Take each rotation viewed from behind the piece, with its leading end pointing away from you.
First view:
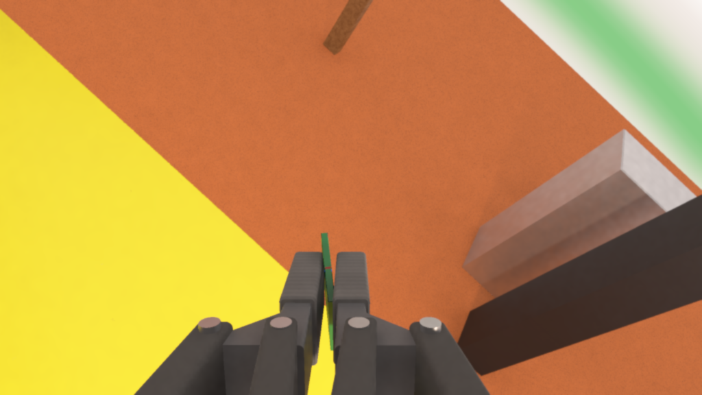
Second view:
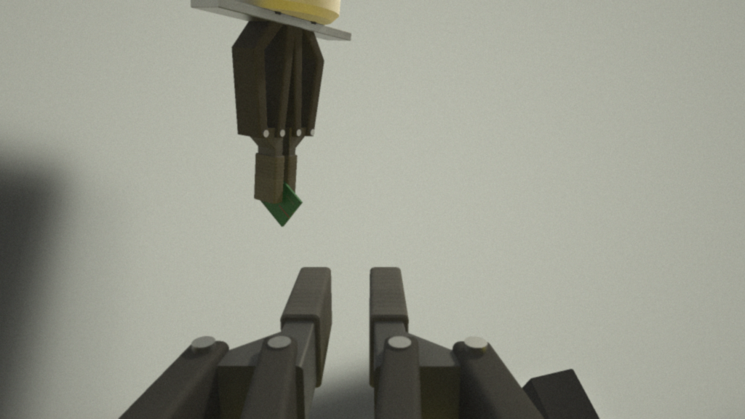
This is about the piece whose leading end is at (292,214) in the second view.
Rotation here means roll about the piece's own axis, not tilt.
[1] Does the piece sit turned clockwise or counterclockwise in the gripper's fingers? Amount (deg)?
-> 7° counterclockwise
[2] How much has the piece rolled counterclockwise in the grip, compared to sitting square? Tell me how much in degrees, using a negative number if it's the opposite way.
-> 7
